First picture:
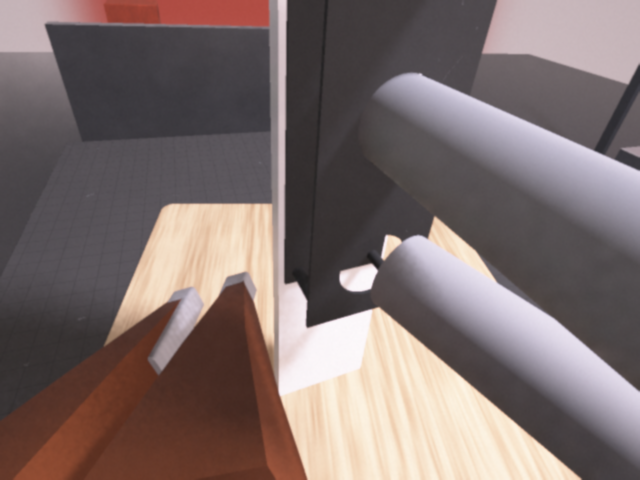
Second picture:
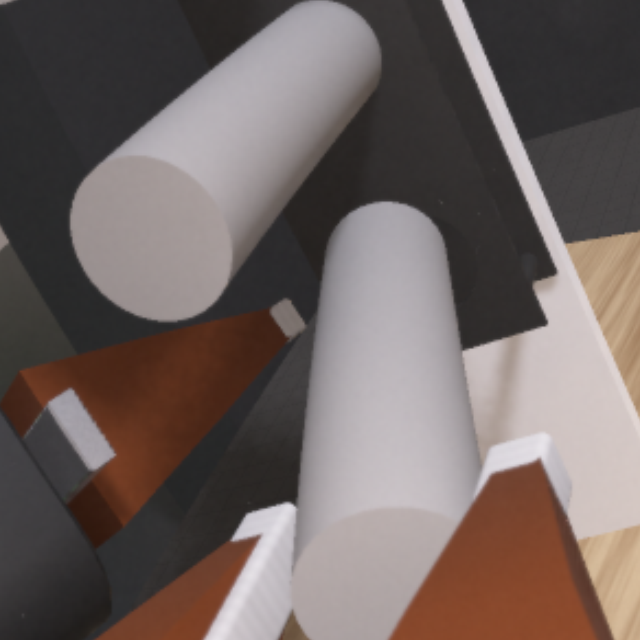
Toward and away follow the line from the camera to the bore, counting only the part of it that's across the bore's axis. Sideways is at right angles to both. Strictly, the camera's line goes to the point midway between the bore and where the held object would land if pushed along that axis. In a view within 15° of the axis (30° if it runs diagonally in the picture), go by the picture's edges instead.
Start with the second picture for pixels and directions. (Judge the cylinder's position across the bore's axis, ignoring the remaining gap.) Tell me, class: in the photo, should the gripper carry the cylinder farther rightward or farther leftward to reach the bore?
It should carry it farther rightward.
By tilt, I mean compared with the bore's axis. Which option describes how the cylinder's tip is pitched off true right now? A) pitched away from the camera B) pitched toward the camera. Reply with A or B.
A
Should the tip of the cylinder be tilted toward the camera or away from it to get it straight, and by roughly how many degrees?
Toward the camera, 11.4°
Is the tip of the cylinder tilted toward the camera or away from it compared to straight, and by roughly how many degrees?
Away from the camera, 11.4°
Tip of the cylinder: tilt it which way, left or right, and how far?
9.9° to the right
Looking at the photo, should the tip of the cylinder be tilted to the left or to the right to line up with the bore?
To the right.
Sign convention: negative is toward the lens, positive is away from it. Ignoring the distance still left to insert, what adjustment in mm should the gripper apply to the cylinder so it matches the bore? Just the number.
6.2
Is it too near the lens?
Yes
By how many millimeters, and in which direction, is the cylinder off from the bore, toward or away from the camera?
6.2 mm toward the camera
